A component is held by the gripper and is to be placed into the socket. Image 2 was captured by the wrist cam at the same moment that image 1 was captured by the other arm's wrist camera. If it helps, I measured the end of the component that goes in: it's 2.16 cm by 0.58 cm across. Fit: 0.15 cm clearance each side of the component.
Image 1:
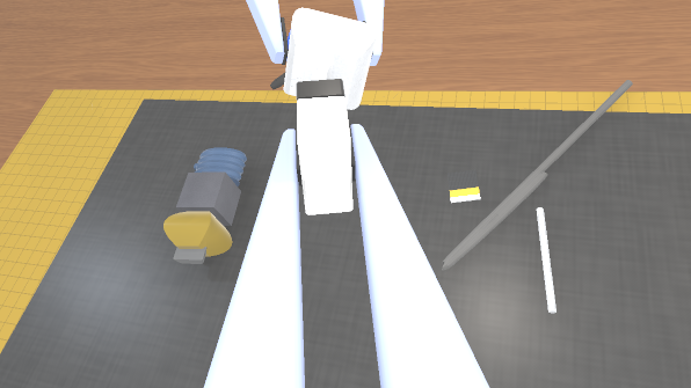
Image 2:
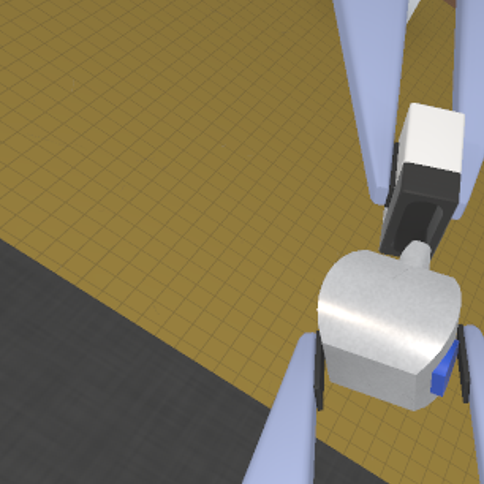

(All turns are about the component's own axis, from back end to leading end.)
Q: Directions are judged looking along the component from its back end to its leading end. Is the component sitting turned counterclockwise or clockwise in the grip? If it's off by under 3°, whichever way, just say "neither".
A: neither
